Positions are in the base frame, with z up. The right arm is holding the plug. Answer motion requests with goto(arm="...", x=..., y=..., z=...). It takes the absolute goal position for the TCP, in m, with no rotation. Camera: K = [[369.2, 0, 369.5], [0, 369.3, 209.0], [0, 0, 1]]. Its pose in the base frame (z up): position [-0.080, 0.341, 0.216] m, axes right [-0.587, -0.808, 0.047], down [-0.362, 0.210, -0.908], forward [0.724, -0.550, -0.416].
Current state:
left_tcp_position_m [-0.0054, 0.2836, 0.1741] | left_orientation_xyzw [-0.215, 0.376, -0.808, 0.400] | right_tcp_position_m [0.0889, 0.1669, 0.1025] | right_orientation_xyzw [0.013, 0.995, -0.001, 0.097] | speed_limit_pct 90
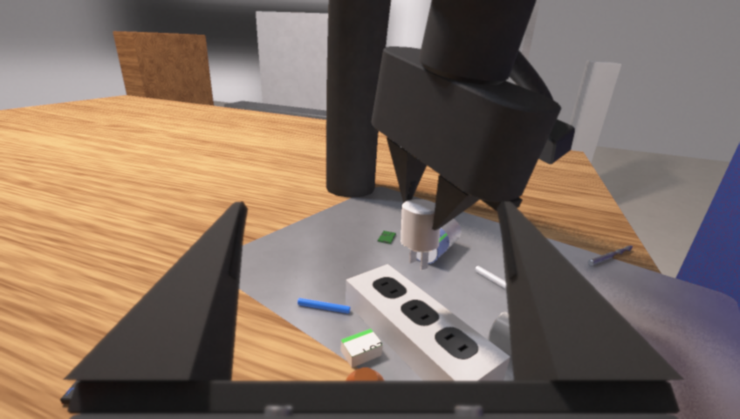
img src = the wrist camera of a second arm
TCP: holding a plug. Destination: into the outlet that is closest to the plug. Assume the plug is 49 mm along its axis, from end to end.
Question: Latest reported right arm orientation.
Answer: [0.013, 0.995, -0.001, 0.097]
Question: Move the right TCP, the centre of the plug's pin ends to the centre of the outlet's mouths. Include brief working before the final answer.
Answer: Now at [0.0889, 0.1669, 0.1025]
Move by [-0.0083, 0.0009, -0.0380]
x: 0.0889 - 0.0083 = 0.0806
y: 0.1669 + 0.0009 = 0.1678
z: 0.1025 - 0.0380 = 0.0645
Final answer: goto(arm="right", x=0.0806, y=0.1678, z=0.0645)
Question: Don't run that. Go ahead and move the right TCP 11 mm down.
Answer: goto(arm="right", x=0.0889, y=0.1669, z=0.0915)
